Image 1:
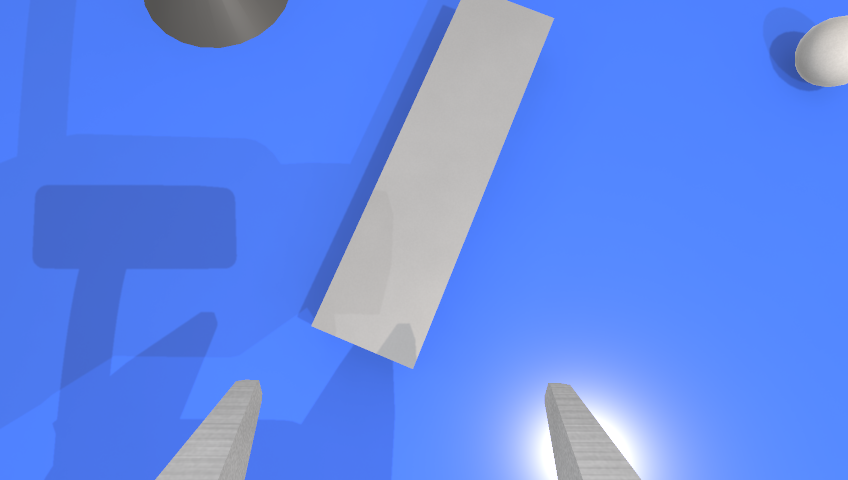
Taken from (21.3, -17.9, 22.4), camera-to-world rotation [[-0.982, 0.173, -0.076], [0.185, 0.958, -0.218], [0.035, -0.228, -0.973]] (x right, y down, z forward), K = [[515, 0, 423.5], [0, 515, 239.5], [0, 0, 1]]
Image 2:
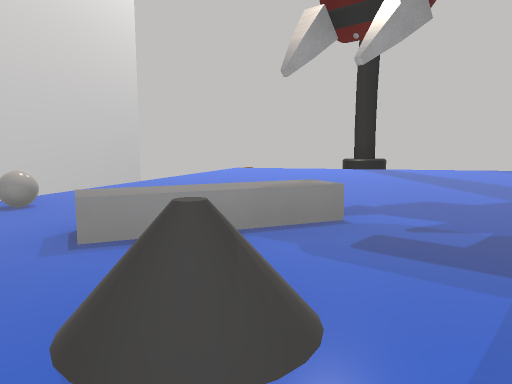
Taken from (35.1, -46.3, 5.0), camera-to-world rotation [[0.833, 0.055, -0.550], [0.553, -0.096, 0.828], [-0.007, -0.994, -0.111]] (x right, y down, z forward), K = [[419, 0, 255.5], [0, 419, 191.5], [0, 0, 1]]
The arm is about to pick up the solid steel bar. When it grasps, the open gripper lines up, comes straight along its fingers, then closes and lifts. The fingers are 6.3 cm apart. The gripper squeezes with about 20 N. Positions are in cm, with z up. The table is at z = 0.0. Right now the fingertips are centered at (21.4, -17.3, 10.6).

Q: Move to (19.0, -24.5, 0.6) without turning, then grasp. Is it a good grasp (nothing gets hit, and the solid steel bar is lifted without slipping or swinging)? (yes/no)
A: no
